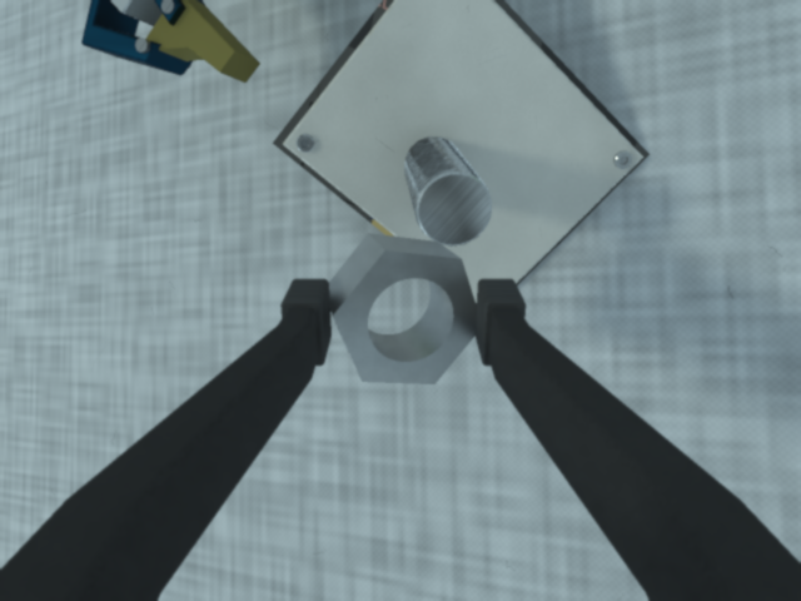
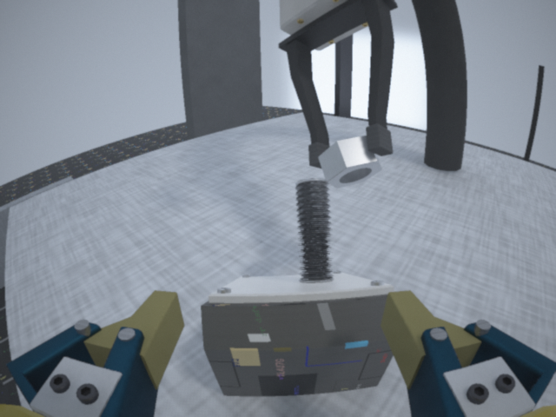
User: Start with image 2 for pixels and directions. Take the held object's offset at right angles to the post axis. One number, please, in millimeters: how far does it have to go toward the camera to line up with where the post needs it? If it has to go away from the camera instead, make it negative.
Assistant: +8.0 mm
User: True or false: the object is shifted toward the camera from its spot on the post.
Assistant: False
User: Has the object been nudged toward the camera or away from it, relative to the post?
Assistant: Away from it
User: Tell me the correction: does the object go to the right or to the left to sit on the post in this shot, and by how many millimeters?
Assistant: To the left, 25.8 millimeters
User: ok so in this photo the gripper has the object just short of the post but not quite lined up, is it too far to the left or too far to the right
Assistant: too far to the right
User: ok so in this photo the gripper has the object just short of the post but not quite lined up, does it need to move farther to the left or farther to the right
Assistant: farther to the left
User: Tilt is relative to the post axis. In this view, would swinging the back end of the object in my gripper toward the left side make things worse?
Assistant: Yes
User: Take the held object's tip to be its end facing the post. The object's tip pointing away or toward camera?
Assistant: toward
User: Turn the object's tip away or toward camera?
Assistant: away
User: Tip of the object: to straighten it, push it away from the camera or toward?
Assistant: Away
